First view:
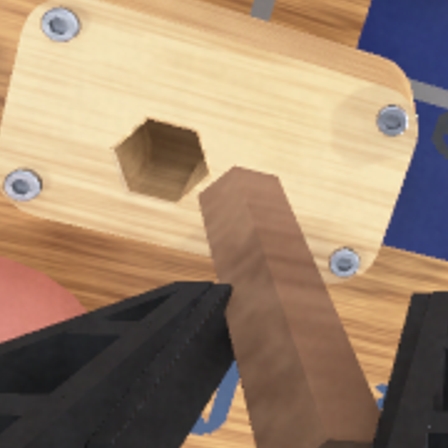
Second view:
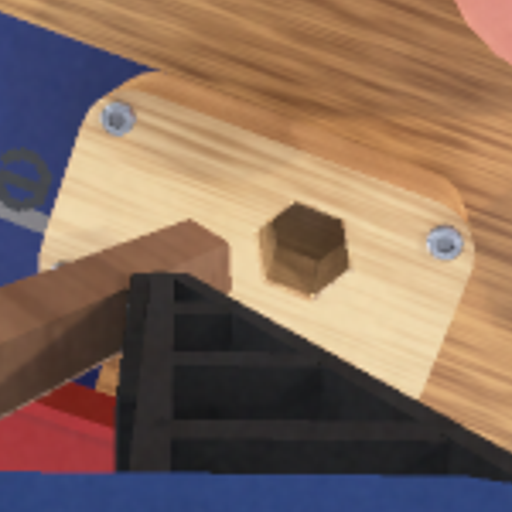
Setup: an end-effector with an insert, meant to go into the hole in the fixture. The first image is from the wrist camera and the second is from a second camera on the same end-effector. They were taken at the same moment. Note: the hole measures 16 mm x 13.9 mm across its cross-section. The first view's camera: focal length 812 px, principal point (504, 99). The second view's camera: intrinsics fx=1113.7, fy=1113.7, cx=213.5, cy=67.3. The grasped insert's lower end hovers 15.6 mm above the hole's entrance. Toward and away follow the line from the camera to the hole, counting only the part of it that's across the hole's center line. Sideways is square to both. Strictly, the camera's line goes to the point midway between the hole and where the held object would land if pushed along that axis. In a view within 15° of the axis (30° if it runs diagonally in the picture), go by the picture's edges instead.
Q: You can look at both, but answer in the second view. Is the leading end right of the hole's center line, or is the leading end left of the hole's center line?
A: Left

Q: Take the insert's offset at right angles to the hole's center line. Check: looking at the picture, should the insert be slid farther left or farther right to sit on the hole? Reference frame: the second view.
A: Farther right

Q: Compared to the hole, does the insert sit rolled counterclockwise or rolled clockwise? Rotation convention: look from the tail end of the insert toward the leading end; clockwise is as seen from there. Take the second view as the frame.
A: Clockwise

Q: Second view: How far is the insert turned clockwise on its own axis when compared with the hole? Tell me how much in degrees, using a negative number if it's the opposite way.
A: 5

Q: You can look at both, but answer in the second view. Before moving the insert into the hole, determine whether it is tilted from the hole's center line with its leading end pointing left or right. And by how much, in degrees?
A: Right, 17 degrees

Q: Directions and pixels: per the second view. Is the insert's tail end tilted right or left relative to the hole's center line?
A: Left

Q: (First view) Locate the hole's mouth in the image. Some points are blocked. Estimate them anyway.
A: (161, 162)

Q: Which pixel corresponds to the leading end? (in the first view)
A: (242, 204)

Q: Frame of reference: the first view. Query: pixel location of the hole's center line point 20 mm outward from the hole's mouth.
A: (130, 211)

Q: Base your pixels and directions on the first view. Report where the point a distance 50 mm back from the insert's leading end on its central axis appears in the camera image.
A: (313, 422)

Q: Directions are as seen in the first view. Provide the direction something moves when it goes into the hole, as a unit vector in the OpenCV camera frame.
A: [-0.16, -0.29, 0.94]

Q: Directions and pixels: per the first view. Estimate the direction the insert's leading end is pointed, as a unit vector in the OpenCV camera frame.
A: [-0.42, -0.35, 0.84]

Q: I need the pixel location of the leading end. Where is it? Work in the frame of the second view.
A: (193, 265)

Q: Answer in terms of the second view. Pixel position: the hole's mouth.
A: (303, 250)

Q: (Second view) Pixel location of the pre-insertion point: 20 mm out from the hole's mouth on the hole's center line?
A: (293, 292)

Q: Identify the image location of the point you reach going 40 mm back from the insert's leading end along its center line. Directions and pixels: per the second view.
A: (45, 332)

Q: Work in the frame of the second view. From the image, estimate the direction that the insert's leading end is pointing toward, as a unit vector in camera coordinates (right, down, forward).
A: [0.41, -0.03, 0.91]

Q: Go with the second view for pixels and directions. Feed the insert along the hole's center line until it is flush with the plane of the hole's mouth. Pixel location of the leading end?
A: (209, 235)

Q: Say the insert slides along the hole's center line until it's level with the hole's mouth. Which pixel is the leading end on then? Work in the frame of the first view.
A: (254, 168)

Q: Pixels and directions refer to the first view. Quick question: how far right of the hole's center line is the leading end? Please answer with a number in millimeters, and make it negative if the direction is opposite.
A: 14.3
